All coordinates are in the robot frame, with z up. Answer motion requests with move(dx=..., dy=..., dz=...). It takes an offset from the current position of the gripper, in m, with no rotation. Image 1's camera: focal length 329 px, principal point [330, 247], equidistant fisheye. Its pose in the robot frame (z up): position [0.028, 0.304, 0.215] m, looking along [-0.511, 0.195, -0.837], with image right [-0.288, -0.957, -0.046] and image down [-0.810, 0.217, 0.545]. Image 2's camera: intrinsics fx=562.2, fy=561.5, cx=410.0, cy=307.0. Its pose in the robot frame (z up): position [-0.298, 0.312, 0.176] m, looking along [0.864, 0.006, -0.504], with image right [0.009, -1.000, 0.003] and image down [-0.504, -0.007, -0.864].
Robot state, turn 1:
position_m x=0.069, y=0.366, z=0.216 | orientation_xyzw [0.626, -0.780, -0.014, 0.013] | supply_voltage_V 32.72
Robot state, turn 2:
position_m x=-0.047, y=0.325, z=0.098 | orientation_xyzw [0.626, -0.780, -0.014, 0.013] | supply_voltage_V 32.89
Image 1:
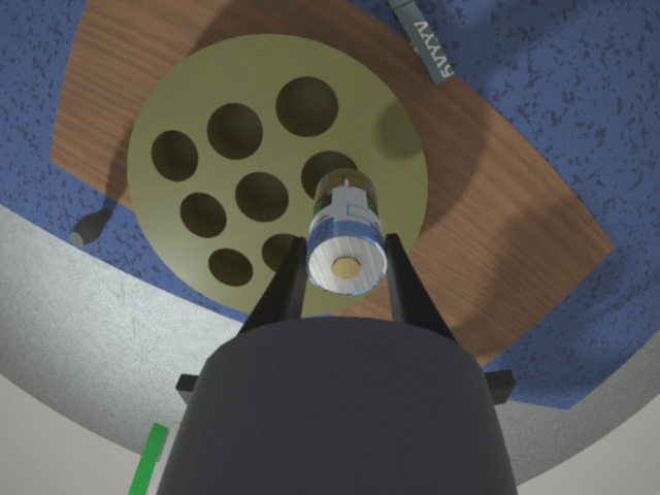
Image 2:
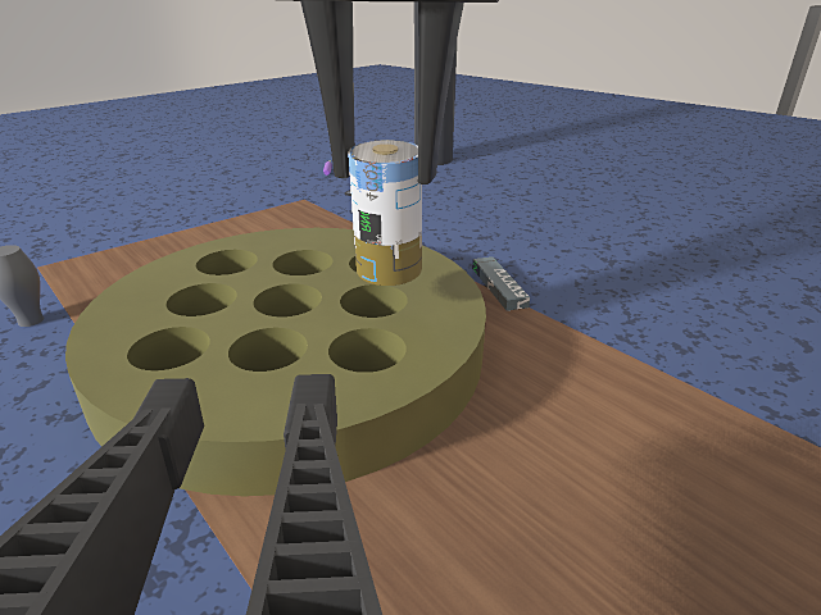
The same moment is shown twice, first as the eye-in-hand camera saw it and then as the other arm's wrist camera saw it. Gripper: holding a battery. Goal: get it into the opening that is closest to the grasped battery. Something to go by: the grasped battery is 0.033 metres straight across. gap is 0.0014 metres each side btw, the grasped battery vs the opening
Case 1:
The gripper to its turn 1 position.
move(dx=0.116, dy=0.041, dz=0.118)
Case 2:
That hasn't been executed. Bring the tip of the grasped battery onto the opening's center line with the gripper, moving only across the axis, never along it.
move(dx=0.004, dy=0.009, dz=0.000)
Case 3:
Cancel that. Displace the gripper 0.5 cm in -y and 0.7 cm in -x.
move(dx=-0.007, dy=-0.005, dz=0.000)
